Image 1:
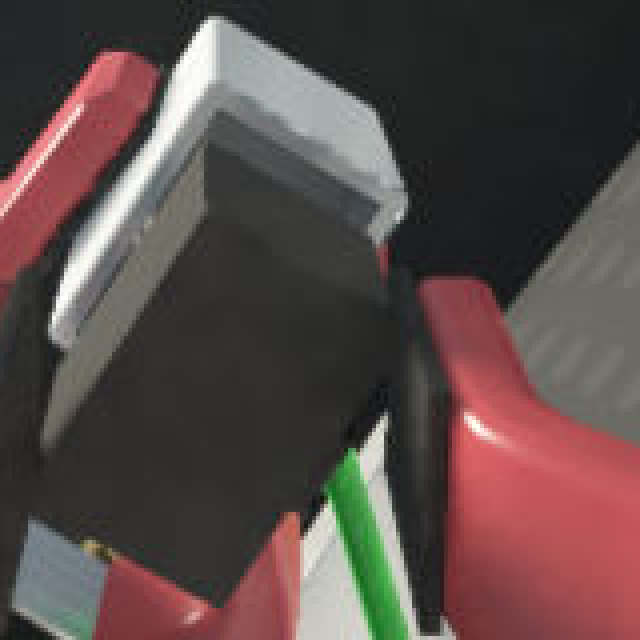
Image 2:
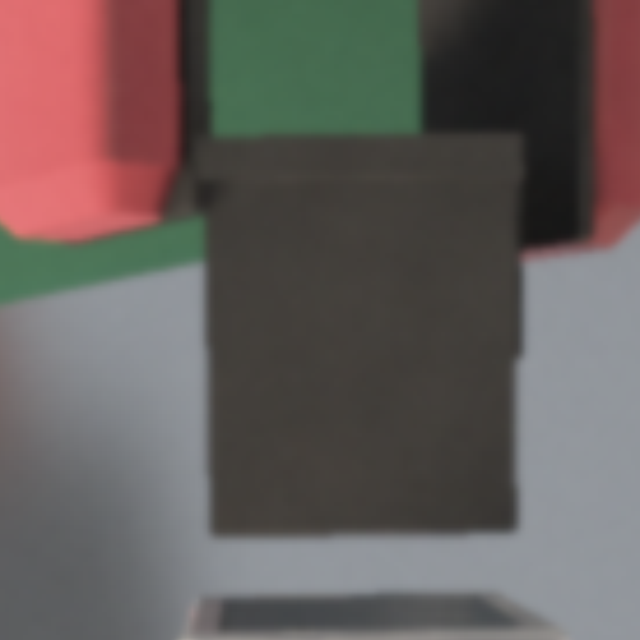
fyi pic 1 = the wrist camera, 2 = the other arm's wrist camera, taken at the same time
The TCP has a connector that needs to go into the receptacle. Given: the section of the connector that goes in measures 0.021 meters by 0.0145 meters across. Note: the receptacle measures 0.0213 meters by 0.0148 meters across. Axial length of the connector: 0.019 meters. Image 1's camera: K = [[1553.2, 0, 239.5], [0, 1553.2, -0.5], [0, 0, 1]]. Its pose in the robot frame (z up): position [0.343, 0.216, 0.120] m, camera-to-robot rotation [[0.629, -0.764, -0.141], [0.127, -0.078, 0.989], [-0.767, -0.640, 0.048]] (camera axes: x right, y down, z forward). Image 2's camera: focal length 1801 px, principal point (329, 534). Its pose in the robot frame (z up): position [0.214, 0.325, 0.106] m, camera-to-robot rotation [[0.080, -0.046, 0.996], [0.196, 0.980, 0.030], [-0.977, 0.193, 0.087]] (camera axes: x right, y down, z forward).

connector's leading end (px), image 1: (214, 301)
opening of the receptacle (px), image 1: (227, 269)
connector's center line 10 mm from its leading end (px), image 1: (213, 358)
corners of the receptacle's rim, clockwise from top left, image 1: (218, 107), (383, 205), (236, 425), (74, 333)
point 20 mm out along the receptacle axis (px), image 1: (229, 382)
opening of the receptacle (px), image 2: (360, 610)
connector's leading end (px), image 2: (351, 527)
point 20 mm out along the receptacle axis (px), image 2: (354, 235)
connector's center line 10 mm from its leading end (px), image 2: (348, 338)
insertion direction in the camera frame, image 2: [0.02, 1.00, 0.05]
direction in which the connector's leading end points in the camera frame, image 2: [0.01, 1.00, 0.05]
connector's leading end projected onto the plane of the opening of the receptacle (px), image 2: (352, 612)
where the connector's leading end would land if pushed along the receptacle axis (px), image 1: (214, 279)

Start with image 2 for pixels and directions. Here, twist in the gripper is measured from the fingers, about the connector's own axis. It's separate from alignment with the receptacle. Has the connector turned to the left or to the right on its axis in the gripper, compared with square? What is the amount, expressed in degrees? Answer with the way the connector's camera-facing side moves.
31.3° left

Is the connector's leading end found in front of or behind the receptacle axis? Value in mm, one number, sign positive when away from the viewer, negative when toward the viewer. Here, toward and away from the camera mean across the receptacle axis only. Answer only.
-1.2

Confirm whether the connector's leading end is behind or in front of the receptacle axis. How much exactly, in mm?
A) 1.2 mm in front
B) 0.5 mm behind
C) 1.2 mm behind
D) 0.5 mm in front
A

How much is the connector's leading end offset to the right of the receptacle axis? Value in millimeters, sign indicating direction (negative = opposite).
-0.4
